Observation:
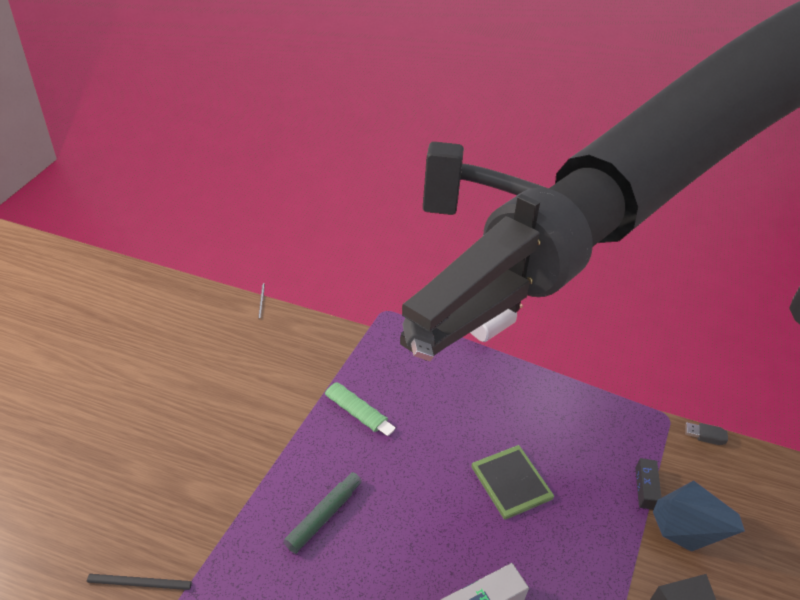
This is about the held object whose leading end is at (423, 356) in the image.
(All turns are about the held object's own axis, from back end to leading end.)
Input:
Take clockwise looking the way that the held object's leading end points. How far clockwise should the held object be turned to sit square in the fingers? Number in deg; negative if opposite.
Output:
26
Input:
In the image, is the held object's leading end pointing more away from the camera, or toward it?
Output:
Toward
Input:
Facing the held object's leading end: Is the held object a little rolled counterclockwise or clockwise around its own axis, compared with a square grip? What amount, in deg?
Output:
Clockwise, 26°
